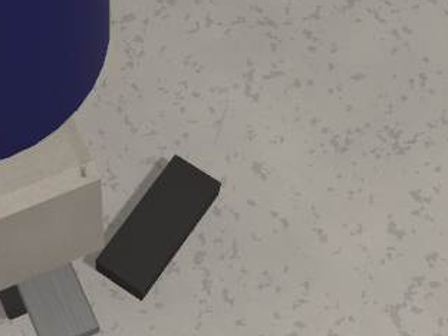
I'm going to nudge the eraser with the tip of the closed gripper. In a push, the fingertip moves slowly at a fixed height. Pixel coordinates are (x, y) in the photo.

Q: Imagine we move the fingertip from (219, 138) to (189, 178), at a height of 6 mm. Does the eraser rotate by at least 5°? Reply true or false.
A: false
